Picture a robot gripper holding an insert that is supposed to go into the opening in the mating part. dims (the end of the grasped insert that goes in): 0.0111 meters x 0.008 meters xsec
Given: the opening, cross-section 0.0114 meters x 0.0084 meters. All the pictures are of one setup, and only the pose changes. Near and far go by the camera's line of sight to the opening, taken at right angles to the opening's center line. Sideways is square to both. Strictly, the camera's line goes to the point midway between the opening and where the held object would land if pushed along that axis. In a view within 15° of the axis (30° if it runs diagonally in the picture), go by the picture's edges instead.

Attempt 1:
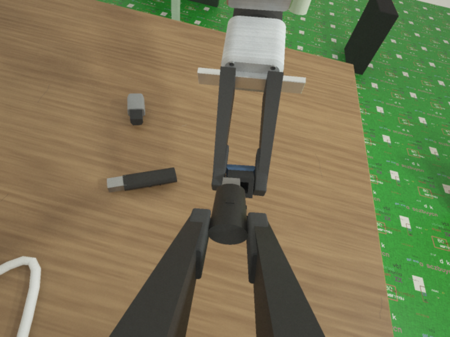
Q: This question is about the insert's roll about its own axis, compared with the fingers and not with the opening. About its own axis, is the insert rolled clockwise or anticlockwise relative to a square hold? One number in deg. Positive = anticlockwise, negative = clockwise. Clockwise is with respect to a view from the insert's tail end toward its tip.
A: 0
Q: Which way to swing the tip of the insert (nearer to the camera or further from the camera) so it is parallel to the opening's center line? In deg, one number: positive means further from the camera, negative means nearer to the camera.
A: 0
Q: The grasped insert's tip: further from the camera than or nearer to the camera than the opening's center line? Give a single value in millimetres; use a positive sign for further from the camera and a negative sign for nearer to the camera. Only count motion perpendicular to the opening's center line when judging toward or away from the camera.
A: -6.3
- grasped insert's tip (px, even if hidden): [231, 183]
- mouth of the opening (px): [240, 187]
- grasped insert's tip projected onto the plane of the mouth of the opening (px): [231, 178]
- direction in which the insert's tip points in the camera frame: [0.05, -0.30, 0.95]
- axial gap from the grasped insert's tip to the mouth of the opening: 8.9 mm

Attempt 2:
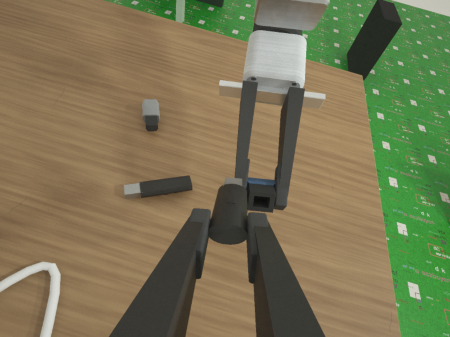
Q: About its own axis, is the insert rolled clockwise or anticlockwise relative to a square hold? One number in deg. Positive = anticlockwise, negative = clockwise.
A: 0
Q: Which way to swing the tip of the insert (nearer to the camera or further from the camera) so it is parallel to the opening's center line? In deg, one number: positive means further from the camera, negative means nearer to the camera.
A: 0
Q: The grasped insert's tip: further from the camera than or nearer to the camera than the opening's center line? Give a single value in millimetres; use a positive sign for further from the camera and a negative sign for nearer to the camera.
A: -19.9
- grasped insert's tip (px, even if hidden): [233, 183]
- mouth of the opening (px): [261, 201]
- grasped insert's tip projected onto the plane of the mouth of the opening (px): [233, 178]
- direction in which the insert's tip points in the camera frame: [0.08, -0.30, 0.95]
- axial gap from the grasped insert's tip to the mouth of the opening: 10.5 mm

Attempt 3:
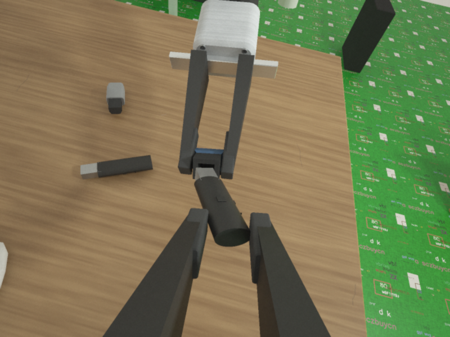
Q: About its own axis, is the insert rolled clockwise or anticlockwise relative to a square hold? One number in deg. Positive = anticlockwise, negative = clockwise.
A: -5
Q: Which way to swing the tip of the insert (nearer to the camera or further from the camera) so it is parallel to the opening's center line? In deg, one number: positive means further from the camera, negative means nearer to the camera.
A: 2
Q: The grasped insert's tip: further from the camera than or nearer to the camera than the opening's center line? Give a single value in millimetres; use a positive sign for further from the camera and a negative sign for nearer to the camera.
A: -1.4
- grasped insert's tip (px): [203, 173]
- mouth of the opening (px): [206, 169]
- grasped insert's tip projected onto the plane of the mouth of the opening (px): [205, 167]
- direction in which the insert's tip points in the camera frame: [-0.26, -0.43, 0.86]
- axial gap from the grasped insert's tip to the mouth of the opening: 12.6 mm
